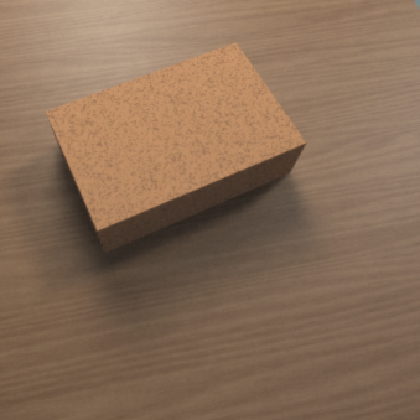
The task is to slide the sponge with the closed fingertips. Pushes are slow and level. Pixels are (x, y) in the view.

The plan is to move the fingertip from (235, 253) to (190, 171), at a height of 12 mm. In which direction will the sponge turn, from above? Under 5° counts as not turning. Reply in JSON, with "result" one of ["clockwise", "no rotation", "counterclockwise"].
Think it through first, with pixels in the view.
In the view, it goes mostly up.
The center of mass is at (173, 143).
The push's line passes through the center of mass.
Pushing up, through the center of mass, slides it with almost no turn.
Answer: {"result": "no rotation"}
